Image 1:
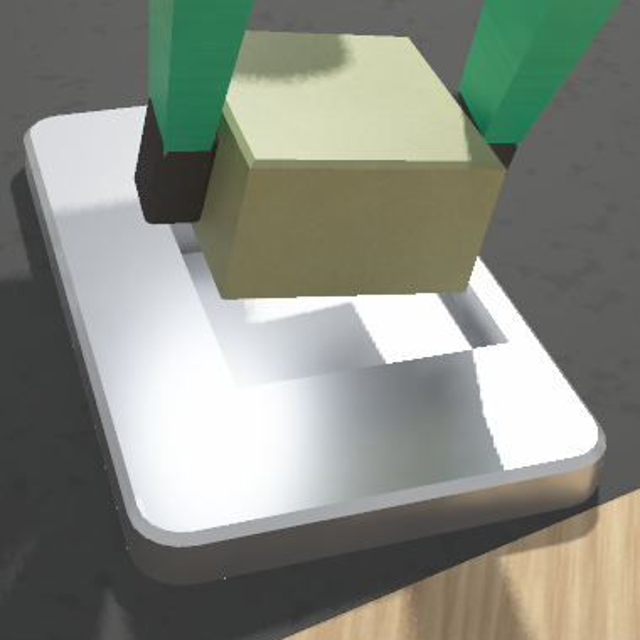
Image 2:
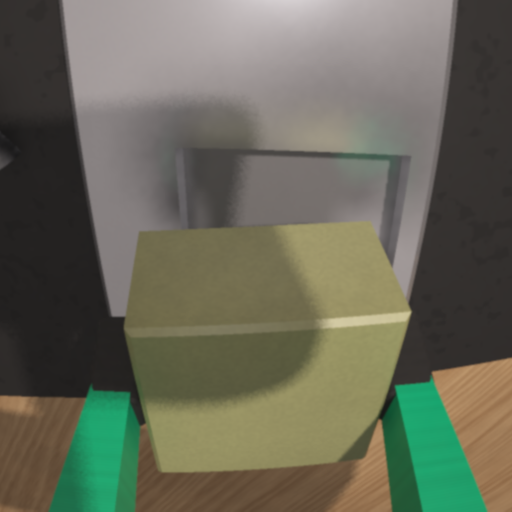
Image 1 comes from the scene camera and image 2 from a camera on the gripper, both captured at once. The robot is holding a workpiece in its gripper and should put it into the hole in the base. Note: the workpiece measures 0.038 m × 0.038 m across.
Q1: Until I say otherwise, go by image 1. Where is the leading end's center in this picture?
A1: (306, 223)
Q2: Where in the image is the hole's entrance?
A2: (330, 280)
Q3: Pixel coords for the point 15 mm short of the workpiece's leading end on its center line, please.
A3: (327, 141)
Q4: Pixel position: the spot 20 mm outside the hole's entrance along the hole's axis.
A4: (337, 177)
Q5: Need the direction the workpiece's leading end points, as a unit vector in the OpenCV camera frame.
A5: [-0.19, 0.83, 0.52]
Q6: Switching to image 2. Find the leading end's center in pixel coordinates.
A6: (255, 308)
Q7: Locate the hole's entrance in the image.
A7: (289, 250)
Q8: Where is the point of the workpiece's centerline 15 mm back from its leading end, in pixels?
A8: (262, 370)
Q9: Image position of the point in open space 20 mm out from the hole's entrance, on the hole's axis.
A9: (287, 316)
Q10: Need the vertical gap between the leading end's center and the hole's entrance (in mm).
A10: 14.5 mm
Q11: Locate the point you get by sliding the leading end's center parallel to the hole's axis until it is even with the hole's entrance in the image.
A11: (259, 262)
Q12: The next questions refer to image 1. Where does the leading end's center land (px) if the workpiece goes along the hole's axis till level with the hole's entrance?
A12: (302, 297)
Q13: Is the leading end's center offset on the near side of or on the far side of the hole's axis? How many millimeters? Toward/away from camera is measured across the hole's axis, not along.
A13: Near side, 5.2 mm
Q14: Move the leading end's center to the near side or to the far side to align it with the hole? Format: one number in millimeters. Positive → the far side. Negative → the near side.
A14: +5.2
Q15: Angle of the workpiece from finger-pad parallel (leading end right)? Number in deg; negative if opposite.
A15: -3
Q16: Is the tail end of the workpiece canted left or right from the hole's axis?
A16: Right
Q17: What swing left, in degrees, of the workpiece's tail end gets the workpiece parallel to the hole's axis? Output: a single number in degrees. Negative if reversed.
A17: +9
